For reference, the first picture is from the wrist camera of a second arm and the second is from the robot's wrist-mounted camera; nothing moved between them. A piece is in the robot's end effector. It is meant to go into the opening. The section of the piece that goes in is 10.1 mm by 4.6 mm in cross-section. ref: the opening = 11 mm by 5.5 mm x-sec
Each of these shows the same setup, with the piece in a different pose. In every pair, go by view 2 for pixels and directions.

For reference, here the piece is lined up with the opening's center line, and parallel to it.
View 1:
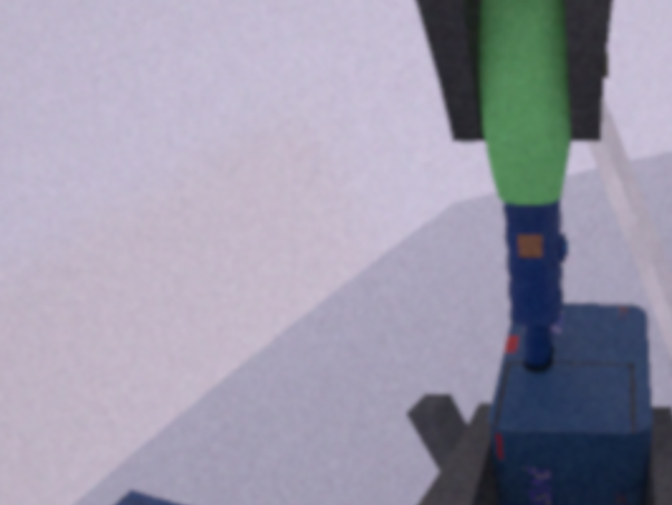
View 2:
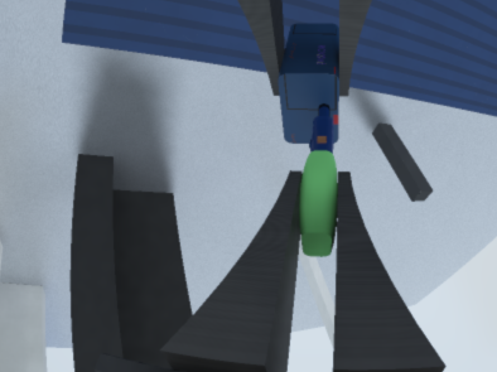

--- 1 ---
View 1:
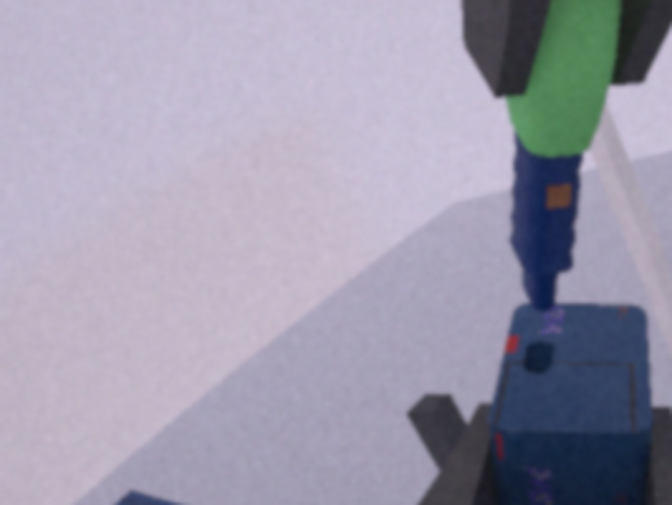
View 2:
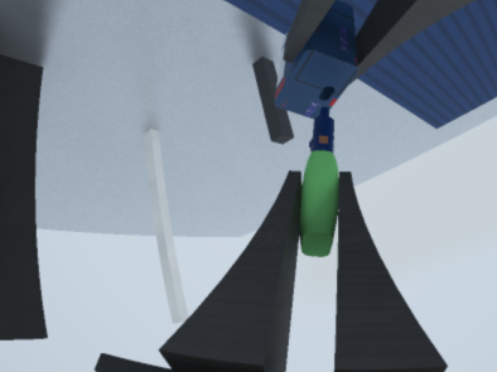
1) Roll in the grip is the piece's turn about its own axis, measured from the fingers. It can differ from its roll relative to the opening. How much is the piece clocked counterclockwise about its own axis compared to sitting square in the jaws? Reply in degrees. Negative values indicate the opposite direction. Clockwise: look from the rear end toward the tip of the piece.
-6
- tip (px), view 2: (324, 114)
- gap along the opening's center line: 12 mm
